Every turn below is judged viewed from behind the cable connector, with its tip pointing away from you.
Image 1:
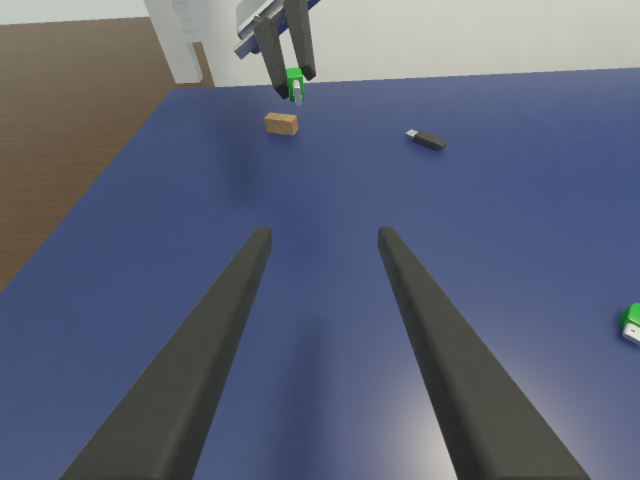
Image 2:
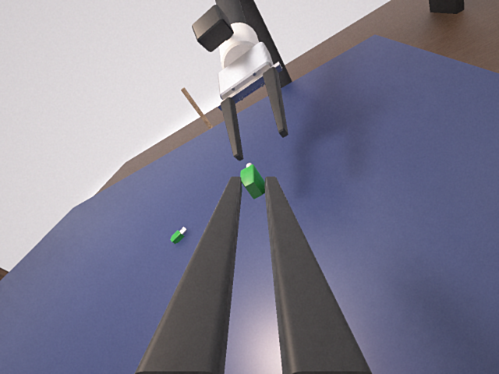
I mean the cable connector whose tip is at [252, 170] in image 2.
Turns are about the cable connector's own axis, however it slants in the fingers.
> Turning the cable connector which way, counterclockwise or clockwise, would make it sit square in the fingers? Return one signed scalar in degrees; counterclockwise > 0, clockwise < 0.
-31
